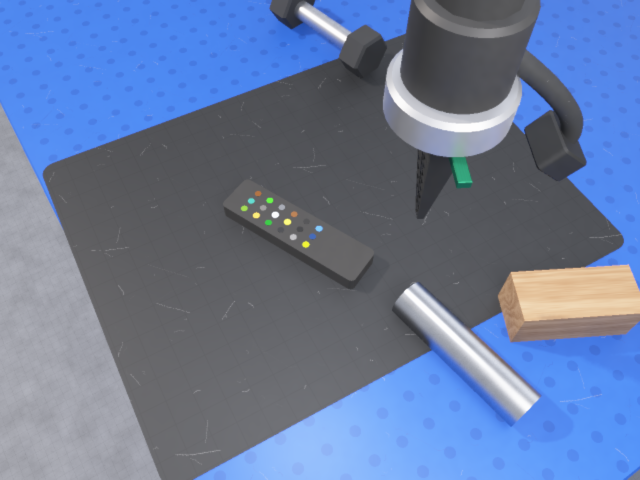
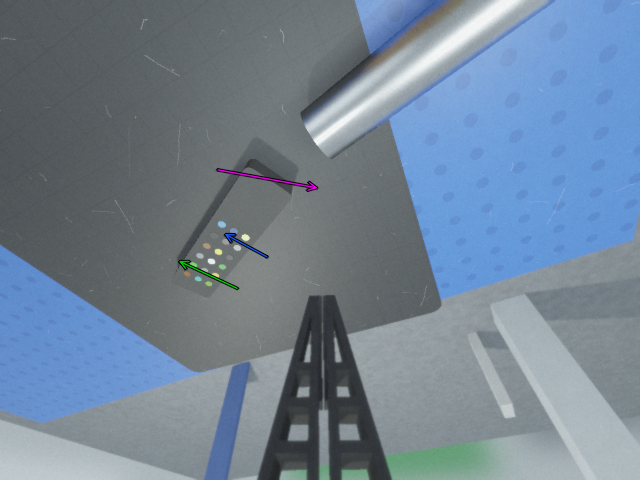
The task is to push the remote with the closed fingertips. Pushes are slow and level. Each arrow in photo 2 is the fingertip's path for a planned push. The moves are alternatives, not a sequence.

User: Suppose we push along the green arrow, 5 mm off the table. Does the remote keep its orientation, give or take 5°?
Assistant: No.

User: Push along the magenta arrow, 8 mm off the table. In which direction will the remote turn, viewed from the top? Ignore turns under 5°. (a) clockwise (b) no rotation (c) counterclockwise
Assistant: a
